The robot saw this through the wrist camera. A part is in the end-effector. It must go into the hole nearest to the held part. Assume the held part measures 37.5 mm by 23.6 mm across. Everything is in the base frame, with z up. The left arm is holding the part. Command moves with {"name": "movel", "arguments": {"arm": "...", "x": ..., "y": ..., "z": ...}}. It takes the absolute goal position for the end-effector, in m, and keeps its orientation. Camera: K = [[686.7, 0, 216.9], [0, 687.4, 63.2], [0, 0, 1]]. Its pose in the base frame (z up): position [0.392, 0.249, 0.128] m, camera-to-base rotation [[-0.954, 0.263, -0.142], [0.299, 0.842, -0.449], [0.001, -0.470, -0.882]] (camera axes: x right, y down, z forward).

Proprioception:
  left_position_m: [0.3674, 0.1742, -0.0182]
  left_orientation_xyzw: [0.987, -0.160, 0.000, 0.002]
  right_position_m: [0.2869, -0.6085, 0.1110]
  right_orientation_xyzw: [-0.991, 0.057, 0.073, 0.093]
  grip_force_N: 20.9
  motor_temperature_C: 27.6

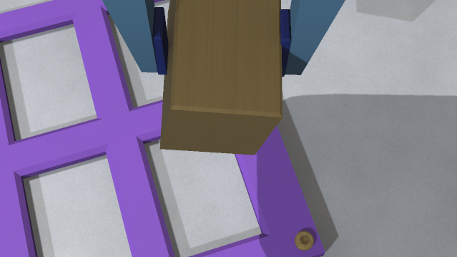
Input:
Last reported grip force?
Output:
20.9 N
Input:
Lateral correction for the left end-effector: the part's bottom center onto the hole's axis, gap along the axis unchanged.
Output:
{"name": "movel", "arguments": {"arm": "left", "x": 0.3721, "y": 0.1770, "z": -0.0182}}
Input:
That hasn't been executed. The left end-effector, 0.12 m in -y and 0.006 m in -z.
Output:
{"name": "movel", "arguments": {"arm": "left", "x": 0.3674, "y": 0.0542, "z": -0.0242}}
